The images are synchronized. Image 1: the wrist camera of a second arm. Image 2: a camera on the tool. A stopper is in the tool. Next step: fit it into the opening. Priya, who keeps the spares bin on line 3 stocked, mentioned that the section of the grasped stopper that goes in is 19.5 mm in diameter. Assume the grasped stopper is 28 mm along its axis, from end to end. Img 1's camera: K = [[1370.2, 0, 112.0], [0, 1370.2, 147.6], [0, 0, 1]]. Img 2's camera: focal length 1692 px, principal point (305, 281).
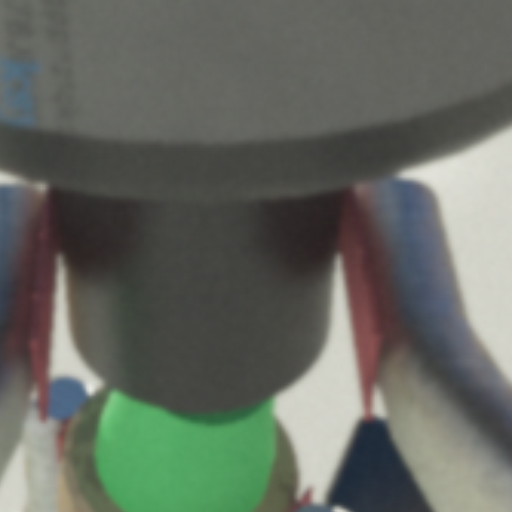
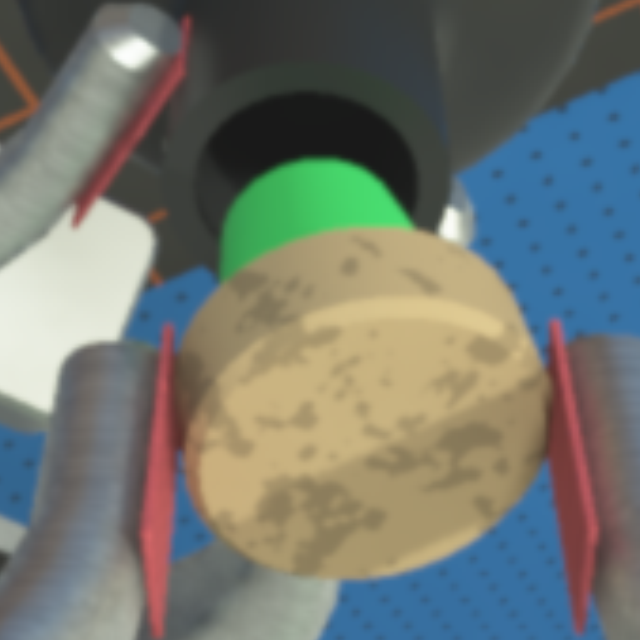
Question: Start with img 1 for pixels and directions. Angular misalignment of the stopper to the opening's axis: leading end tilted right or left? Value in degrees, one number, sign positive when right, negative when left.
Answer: 8.2

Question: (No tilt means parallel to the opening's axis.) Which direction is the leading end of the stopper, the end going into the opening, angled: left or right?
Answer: right

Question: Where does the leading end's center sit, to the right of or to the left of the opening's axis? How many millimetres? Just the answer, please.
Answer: Right, 0.7 mm

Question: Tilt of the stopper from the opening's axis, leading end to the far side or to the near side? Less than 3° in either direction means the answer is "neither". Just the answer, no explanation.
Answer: Near side

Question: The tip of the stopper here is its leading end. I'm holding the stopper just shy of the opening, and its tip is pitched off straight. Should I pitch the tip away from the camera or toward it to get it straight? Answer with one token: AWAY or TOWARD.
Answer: AWAY

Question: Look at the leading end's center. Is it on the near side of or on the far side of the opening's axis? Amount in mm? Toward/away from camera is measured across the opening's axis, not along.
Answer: Far side, 1.8 mm
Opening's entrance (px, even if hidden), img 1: (198, 311)
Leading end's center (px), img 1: (204, 365)
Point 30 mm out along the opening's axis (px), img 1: (198, 499)
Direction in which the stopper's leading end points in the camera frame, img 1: [0.10, -0.71, -0.69]
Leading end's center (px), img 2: (310, 235)
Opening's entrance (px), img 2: (306, 188)
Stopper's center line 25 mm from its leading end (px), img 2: (367, 431)
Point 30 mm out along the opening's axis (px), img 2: (304, 411)
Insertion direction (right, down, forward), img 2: [0.00, -0.61, 0.80]
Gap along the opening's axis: 9.8 mm
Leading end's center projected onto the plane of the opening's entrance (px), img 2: (310, 170)
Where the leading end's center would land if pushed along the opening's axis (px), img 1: (205, 298)

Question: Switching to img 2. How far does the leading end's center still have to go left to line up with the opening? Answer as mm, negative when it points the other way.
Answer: 0.4
